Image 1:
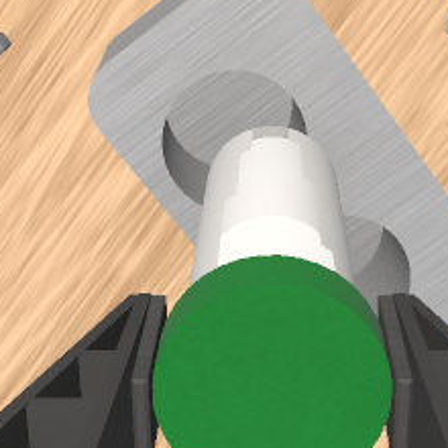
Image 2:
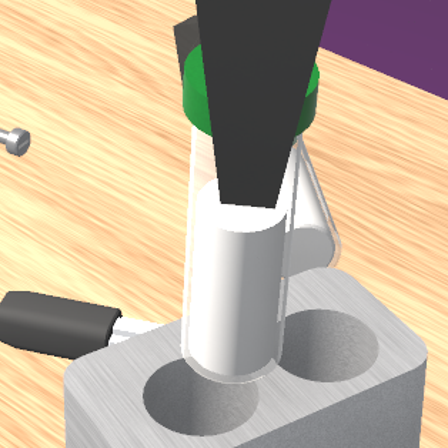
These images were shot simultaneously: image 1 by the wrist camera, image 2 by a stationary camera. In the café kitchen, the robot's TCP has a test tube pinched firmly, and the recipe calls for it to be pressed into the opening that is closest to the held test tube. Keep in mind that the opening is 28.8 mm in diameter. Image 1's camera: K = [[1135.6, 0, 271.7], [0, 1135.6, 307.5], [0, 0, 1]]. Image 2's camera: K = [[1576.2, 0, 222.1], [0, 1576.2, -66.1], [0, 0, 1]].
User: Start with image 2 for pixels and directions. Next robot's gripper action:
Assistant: Swing the test tube's rear end 2° to the left and 4° further from the camera, pivoting on its tip. Shift the test tube 7 mm to the left and 6 mm nearer to the camera. Then push it straight in.
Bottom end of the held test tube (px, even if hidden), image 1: (272, 188)
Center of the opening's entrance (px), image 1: (235, 143)
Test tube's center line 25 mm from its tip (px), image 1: (272, 233)
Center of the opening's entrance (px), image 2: (201, 394)
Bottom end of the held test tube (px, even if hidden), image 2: (231, 349)
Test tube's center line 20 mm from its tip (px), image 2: (235, 288)
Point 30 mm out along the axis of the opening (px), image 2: (202, 296)
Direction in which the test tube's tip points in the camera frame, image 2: [-0.05, 0.87, 0.48]
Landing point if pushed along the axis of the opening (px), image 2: (230, 378)
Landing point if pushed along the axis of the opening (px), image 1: (269, 176)
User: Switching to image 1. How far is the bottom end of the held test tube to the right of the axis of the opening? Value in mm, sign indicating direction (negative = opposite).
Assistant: +7
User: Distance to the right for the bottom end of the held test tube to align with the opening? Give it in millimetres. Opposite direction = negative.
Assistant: -7
